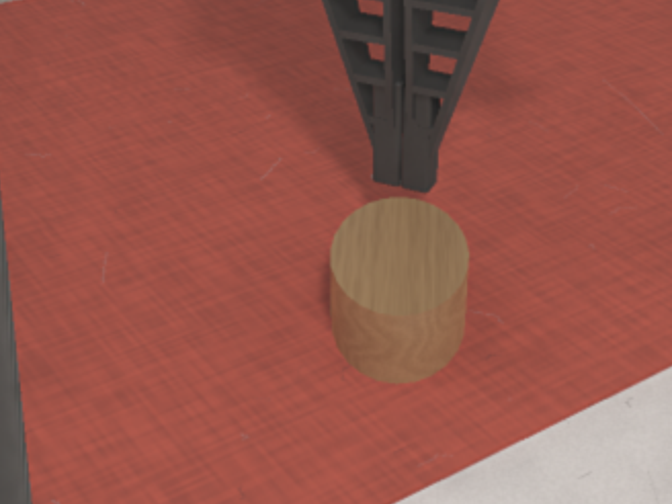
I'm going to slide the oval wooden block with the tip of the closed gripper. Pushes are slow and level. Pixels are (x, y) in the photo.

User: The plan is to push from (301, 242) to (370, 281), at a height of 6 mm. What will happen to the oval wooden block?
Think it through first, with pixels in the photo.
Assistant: In the photo, it goes mostly right.
The center of mass is at (399, 285). Projected to the push's height, it's at (398, 297).
The push's line passes through the center of mass.
Pushing right, through the center of mass, slides it with almost no turn.
Answer: It slides along with almost no turn.
